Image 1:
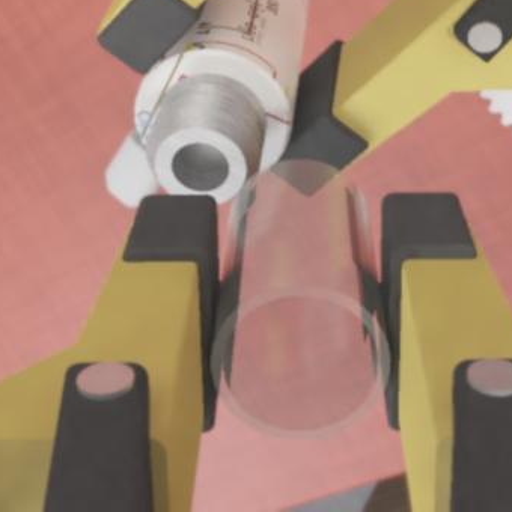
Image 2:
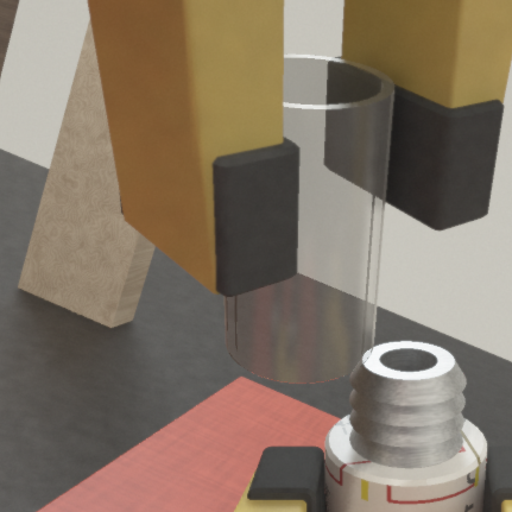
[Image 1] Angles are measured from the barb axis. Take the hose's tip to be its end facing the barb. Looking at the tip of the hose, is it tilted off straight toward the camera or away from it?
Away
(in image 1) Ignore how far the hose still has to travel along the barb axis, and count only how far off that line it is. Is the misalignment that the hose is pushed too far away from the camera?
Yes
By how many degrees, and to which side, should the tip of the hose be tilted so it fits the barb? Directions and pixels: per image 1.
2.2° to the right
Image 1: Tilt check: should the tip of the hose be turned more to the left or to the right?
right
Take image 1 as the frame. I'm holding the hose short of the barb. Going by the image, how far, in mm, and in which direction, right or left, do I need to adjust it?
14.6 mm, left
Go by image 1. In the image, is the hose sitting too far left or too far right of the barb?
Right
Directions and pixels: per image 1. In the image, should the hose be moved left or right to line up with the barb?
Left
